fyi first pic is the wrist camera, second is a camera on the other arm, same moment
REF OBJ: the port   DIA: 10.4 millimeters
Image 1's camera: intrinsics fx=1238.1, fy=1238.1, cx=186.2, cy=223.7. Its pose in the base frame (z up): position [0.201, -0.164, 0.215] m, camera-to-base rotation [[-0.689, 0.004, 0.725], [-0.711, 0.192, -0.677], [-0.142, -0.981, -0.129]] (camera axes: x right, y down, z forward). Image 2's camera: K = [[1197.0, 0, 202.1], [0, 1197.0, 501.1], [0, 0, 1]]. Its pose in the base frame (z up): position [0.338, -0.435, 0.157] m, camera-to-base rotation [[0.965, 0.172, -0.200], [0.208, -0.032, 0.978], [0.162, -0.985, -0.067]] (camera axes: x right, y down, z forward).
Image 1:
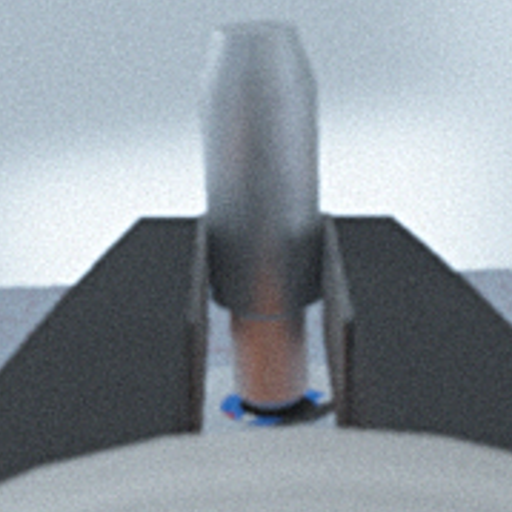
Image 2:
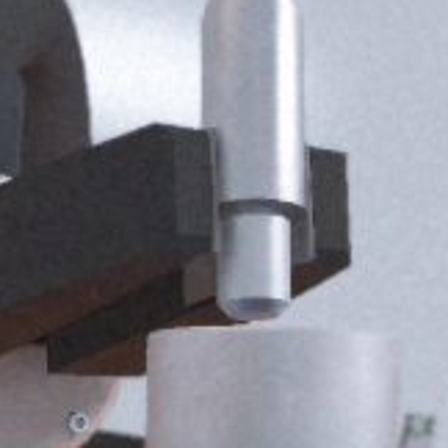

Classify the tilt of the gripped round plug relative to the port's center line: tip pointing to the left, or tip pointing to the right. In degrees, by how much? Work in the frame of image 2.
2° right
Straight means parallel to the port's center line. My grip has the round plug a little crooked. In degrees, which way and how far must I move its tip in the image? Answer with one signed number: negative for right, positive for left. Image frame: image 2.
2°
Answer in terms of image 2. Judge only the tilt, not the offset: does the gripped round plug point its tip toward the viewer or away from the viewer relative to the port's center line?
toward
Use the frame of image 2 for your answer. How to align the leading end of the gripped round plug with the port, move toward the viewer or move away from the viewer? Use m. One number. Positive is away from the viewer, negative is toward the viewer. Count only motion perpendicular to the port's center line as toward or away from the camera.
-0.005
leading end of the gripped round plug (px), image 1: [271, 395]
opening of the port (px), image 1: [277, 405]
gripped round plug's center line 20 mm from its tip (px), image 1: [265, 248]
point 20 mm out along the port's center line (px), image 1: [274, 259]
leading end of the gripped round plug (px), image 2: [254, 315]
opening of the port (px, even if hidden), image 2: [269, 337]
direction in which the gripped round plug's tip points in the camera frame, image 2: [0.01, 1.00, -0.04]
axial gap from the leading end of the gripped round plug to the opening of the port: 0.003 m
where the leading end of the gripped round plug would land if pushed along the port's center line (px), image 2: [253, 340]
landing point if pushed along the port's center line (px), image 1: [272, 419]
